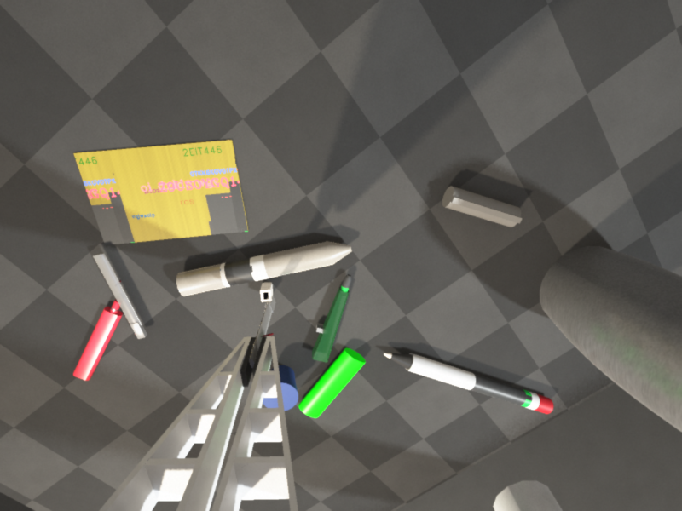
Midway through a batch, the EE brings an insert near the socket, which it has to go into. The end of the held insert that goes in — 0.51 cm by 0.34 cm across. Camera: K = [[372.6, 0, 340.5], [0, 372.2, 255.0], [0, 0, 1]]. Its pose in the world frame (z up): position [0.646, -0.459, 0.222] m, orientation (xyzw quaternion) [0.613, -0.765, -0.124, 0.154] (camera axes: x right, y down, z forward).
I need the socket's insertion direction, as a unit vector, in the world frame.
[0.00, 0.00, -1.00]
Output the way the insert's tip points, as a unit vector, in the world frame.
[-0.01, -0.06, -1.00]
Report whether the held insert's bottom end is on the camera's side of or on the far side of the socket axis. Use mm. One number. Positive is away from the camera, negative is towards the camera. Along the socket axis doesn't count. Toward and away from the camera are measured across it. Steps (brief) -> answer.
Tip at (271, 299), socket at (265, 295)
Gap along the axis ≈ 9.6 mm
Pushed straight in, it lands at (273, 292)
Its miss has a component of 5.1 px towards the camera
Scale that way ≈ 1.41 px/mm
Offset = 5.1 / 1.41 = 3.6 mm
Answer: -3.6
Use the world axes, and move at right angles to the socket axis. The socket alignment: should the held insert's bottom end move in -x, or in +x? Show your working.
Move right ≈ -4.0 mm, along [-0.43, -0.90, 0.00]
Move away from the camera ≈ 3.6 mm, along [-0.90, 0.43, 0.00]
x: -4.0 × -0.43 + 3.6 × -0.9 = -1.5 mm
Answer: -x
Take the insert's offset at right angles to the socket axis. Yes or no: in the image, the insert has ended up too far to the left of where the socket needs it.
No
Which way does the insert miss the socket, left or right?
right
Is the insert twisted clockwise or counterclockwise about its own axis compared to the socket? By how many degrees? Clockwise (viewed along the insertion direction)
Unclear from this view: probably between 13° clockwise and 21° counterclockwise. A closer look or another angle would help.
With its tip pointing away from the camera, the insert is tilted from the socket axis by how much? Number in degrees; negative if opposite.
-1
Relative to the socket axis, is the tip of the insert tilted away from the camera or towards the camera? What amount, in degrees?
Towards, 1°
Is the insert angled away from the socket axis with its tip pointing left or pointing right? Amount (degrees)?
Right, 3°
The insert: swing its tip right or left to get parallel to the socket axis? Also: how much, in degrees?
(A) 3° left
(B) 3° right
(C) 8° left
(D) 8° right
A
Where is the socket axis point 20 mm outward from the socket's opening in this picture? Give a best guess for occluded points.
(262, 312)
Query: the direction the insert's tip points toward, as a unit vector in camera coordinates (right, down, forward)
[-0.03, -0.38, 0.92]
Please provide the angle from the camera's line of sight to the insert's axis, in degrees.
30°
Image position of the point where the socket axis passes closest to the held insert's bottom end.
(264, 303)
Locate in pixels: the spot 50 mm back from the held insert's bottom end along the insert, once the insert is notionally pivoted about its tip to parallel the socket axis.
(262, 350)
